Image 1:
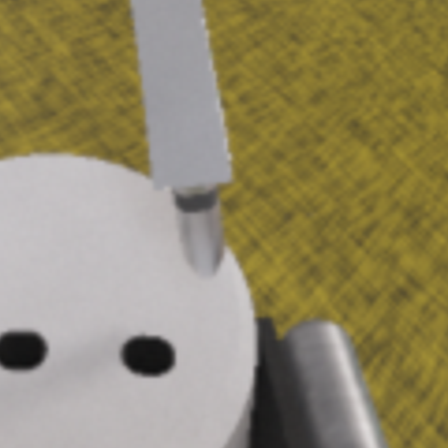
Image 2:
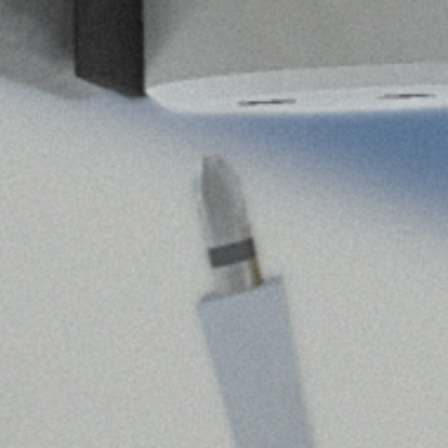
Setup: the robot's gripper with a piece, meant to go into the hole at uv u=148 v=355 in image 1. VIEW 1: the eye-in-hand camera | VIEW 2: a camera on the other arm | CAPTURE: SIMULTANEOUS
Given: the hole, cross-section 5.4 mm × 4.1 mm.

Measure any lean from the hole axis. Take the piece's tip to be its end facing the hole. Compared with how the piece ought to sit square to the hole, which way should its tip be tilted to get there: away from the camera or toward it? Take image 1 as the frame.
Away from the camera

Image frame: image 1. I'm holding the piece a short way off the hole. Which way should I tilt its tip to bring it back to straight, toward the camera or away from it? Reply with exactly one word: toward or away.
away

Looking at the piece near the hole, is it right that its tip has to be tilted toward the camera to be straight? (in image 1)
No

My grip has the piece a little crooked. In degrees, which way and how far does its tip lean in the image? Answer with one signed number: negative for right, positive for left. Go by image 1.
-11°

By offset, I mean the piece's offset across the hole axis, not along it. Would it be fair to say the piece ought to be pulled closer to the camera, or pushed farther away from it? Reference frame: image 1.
pulled

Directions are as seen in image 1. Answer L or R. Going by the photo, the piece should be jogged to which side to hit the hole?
L

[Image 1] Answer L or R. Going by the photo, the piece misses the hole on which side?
R

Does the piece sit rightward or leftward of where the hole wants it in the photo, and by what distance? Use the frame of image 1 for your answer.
Rightward, 5.7 mm
